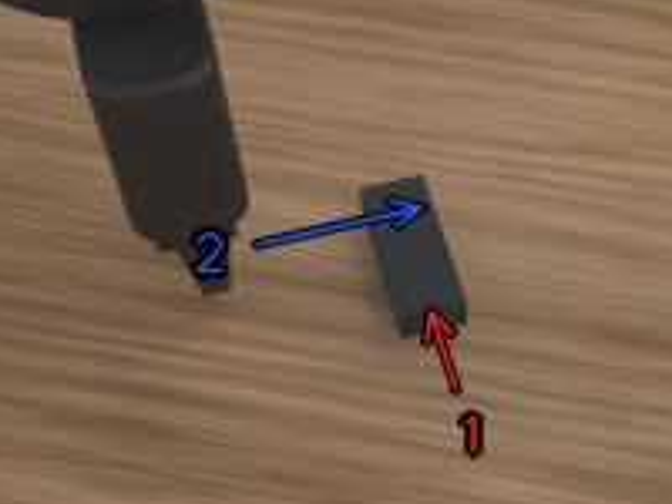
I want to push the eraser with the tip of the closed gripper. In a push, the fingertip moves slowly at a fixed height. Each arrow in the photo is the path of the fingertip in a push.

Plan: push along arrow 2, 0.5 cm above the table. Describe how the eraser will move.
It slides, and turns clockwise by about 40° (seen from above).
